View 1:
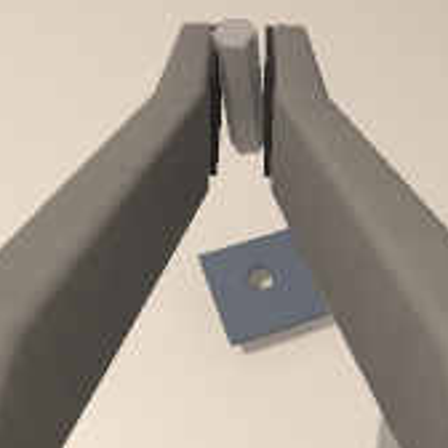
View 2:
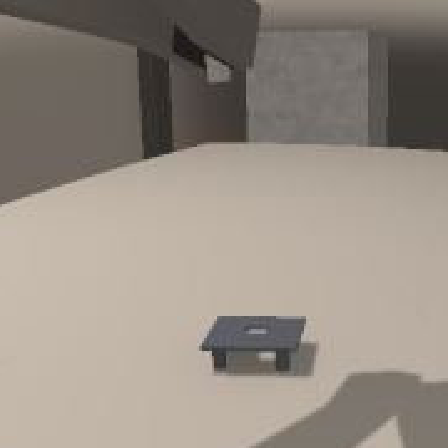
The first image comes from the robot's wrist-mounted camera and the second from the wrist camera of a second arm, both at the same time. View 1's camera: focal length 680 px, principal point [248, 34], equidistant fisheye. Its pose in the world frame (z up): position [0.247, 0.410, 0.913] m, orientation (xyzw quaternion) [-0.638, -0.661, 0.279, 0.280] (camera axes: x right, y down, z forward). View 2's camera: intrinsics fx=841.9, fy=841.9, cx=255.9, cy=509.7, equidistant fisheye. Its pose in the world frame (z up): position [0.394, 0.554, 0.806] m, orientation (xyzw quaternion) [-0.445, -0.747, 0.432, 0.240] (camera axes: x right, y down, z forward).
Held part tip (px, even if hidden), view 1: [249, 141]
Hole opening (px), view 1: [260, 276]
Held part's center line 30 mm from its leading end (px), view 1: [235, 43]
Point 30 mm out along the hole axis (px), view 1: [263, 231]
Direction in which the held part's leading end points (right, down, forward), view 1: [0.08, 0.70, 0.71]
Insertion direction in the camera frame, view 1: [-0.01, 0.73, 0.69]
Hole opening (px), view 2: [257, 328]
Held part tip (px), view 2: [220, 81]
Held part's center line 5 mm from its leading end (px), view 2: [217, 66]
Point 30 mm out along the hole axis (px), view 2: [255, 245]
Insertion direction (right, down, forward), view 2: [0.03, 0.86, 0.51]
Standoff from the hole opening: 87 mm
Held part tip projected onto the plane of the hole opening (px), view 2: [229, 335]
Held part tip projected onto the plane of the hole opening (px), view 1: [245, 306]
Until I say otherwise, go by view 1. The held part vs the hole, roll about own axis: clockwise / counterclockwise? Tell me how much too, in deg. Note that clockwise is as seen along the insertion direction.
Can't tell exactly from this view: probably between 45° clockwise and 16° clockwise. A closer look or another angle would help.
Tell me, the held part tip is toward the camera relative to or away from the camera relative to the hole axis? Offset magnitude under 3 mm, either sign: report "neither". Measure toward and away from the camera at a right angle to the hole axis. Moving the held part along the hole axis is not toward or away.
Toward
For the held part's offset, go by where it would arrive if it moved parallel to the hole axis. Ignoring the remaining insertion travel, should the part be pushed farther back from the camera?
Yes.
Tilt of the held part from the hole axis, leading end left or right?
Right
